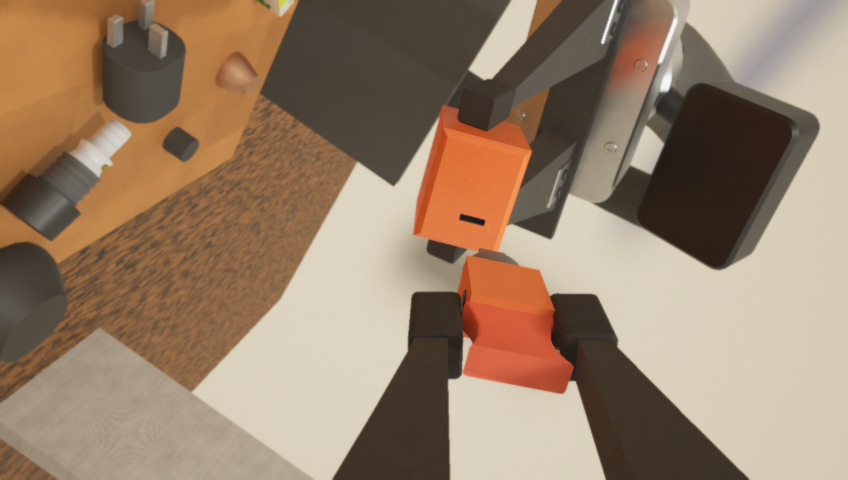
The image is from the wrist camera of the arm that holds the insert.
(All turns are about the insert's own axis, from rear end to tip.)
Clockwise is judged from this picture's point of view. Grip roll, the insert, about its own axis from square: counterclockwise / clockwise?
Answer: Clockwise
